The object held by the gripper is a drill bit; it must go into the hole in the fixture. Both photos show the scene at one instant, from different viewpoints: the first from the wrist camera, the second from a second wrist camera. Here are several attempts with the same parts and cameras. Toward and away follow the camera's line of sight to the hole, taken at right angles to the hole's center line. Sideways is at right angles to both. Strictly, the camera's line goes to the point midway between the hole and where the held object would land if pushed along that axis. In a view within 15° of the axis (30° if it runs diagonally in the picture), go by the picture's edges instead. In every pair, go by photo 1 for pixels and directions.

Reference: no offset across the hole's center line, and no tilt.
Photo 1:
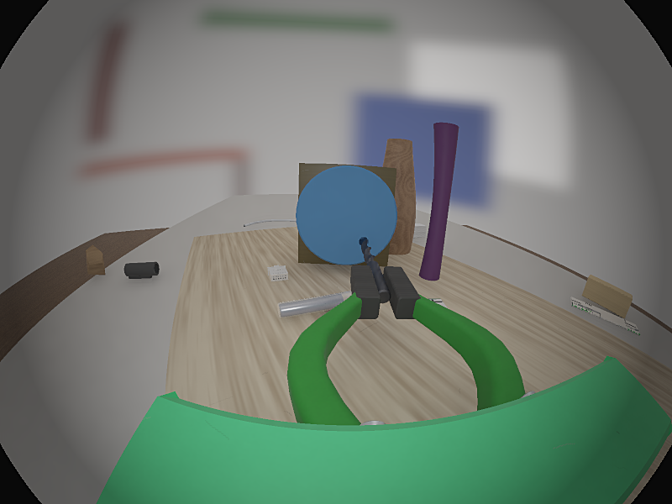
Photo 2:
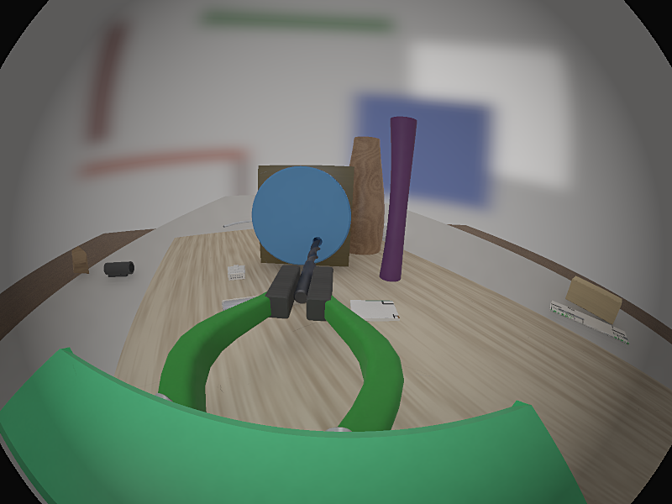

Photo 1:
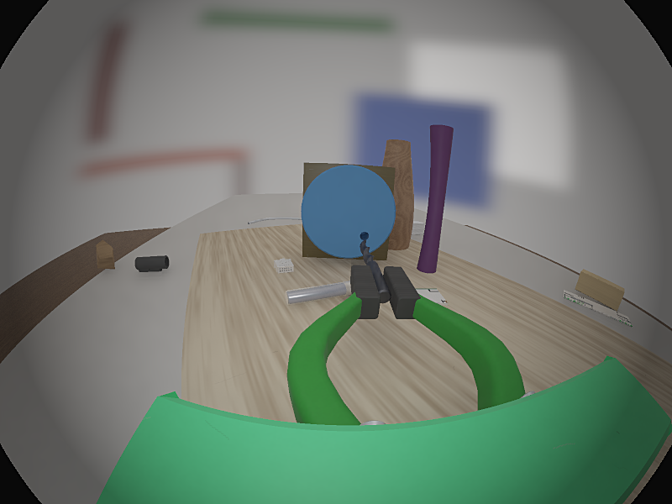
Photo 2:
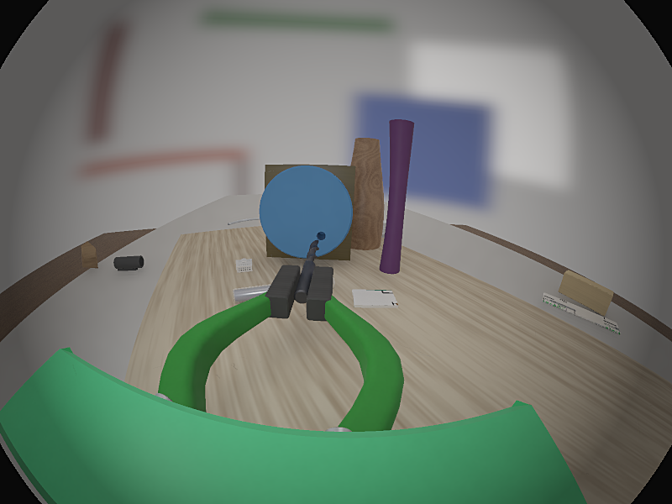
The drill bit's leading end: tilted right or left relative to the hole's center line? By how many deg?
Left, 1 degree
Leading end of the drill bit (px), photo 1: [363, 243]
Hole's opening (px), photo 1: [364, 236]
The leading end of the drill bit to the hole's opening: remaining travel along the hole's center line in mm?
Hard to tell at this size: about 4 to 27 mm. A closer look would help.

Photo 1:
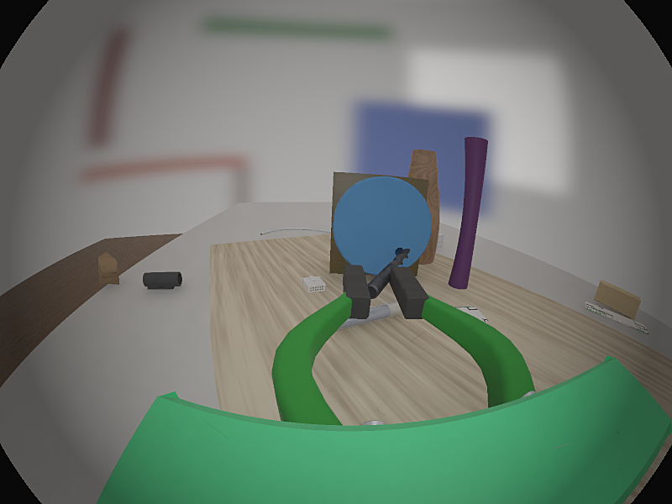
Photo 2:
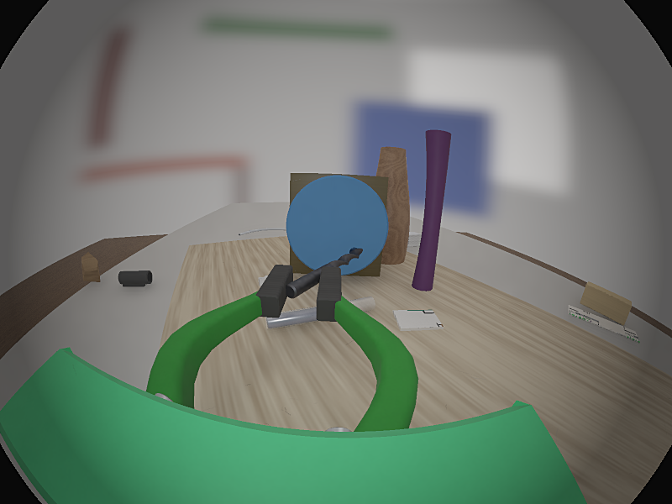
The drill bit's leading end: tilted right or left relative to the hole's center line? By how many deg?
Right, 27 degrees
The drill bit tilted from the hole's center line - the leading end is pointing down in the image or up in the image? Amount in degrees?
Down, 2 degrees
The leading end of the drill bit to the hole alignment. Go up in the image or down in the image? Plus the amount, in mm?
Down, 2.8 mm
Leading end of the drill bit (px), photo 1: [406, 252]
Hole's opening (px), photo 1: [399, 252]
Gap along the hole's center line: 8.9 mm

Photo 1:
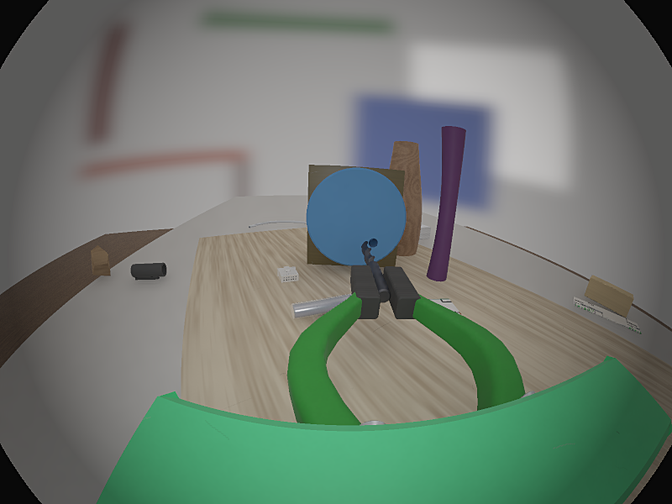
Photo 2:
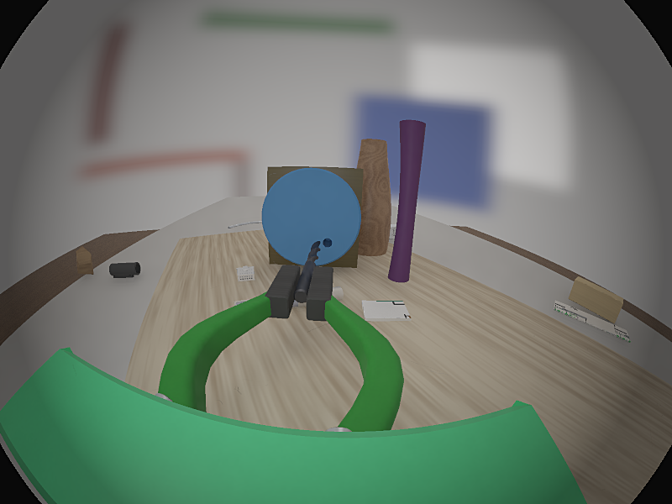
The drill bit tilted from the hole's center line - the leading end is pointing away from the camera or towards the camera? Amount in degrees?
0 degrees
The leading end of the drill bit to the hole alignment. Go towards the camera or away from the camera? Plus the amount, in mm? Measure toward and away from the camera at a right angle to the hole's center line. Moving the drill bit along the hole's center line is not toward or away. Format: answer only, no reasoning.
Away, 4.0 mm
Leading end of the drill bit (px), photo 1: [364, 244]
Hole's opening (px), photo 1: [373, 243]
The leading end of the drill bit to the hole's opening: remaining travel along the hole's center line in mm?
Hard to tell at this size: about 0 to 13 mm. A closer look would help.
